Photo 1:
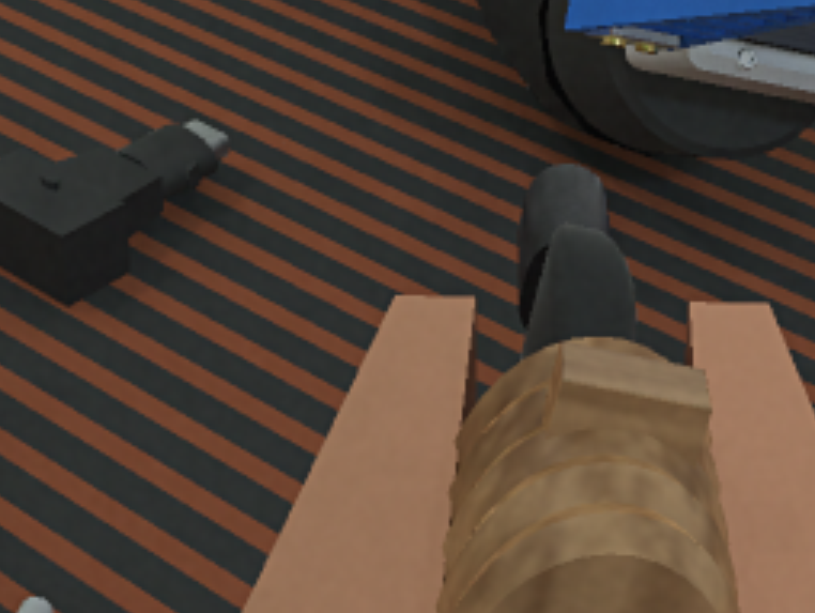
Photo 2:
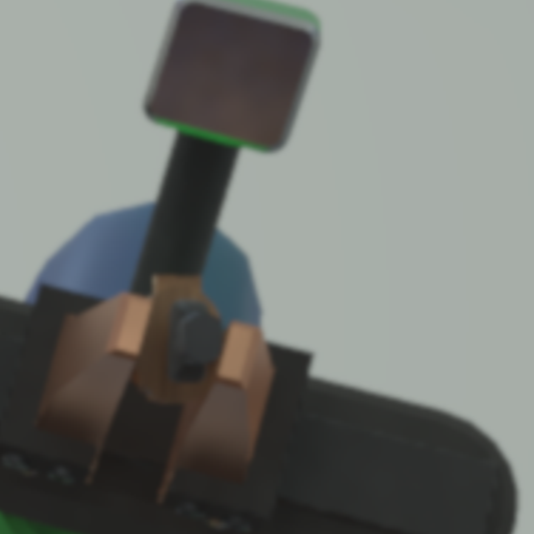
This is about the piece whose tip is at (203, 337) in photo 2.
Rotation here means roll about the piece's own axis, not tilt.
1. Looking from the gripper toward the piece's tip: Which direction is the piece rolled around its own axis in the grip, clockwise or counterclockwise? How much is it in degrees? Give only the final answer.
Clockwise, 12°

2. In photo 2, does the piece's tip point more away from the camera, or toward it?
Toward
